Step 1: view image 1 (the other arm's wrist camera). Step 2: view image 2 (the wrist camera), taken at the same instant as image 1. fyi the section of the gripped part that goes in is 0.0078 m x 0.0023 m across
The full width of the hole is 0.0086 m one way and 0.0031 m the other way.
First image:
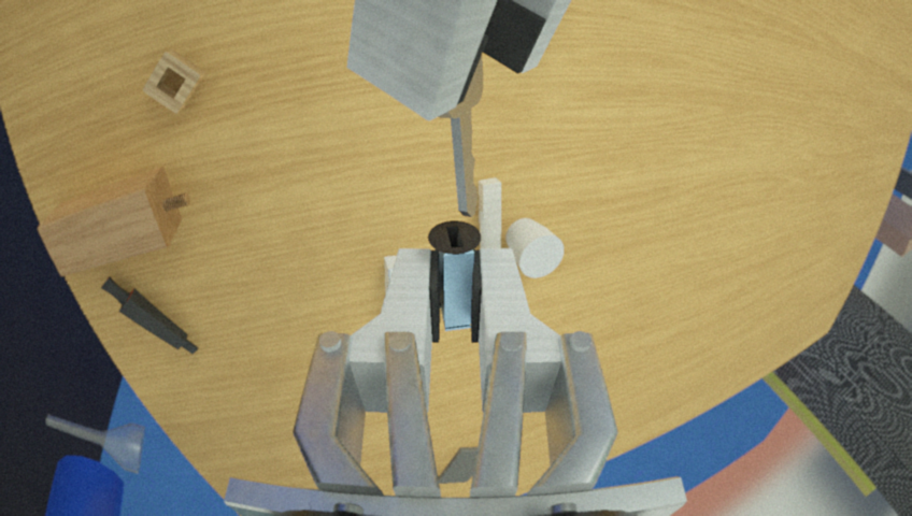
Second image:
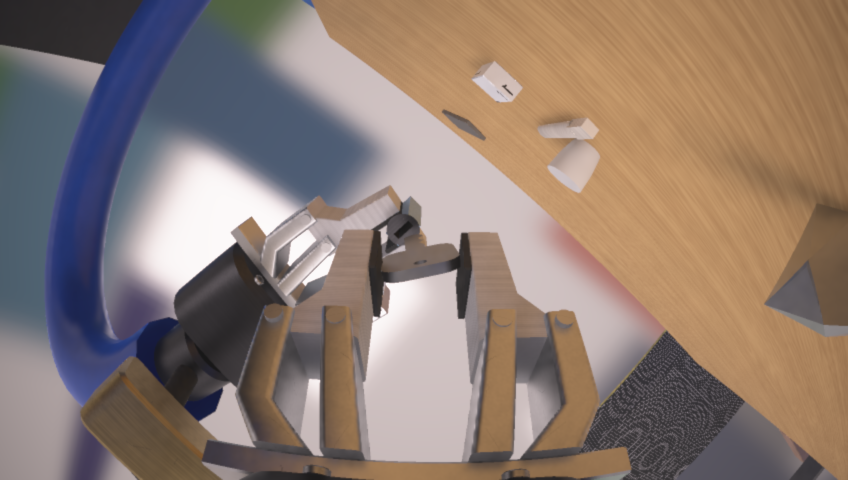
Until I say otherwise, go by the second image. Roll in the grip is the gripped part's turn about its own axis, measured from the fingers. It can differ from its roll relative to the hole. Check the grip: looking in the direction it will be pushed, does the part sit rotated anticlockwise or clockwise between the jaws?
It sits rotated anticlockwise between the jaws.
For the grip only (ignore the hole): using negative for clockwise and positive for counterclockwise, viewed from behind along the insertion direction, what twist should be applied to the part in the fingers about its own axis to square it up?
-12°
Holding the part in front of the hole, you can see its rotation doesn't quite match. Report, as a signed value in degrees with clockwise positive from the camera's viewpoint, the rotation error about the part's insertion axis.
+32 degrees
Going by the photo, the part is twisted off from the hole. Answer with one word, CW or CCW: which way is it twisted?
CW
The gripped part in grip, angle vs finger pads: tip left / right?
Left
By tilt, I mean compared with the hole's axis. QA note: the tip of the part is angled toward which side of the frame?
Left
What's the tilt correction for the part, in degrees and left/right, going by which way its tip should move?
3° right
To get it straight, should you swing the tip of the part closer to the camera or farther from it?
closer
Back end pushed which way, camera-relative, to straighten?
Away from the camera.
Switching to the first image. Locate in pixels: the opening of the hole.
(454,236)
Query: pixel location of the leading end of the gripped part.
(469,214)
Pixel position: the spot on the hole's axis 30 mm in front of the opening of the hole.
(455,129)
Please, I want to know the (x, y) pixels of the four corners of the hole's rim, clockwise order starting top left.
(446,227), (457,226), (463,246), (451,248)
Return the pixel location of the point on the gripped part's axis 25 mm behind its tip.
(462,119)
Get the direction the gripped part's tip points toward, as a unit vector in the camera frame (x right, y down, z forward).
[0.08, 0.83, 0.56]
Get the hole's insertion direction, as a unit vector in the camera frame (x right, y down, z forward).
[-0.01, 0.74, 0.67]
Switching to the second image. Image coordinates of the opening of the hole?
(403,230)
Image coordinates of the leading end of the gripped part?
(413,237)
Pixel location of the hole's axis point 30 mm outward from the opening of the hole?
(399,257)
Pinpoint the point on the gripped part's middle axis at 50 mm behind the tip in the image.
(422,271)
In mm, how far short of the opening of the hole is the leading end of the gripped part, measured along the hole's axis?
4.9 mm
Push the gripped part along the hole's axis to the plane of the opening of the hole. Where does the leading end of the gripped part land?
(414,233)
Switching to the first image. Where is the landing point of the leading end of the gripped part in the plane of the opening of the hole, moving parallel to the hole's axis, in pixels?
(468,229)
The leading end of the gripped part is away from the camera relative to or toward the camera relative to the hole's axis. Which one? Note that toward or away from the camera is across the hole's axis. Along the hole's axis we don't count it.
Away
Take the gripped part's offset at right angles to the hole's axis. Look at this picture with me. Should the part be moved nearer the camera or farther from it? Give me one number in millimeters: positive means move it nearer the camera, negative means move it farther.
+3.0 mm
